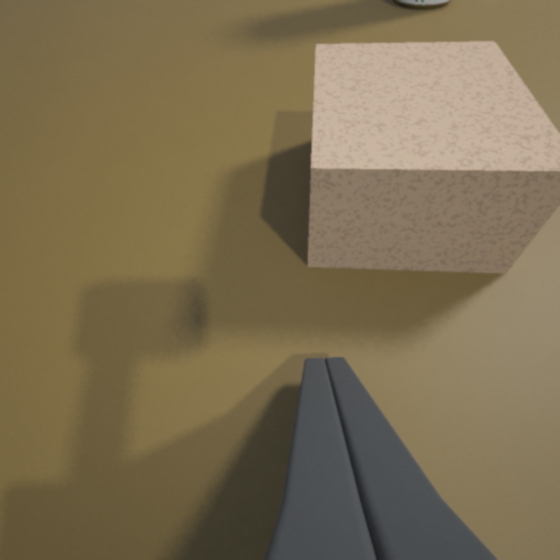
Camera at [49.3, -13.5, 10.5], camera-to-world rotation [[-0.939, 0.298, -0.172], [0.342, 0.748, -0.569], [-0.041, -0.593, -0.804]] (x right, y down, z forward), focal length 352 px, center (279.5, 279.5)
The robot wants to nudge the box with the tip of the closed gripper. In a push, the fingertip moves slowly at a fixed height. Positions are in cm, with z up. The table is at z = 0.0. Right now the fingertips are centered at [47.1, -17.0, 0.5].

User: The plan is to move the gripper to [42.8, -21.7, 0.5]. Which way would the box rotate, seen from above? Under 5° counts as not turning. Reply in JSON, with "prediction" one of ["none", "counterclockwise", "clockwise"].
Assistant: {"prediction": "none"}
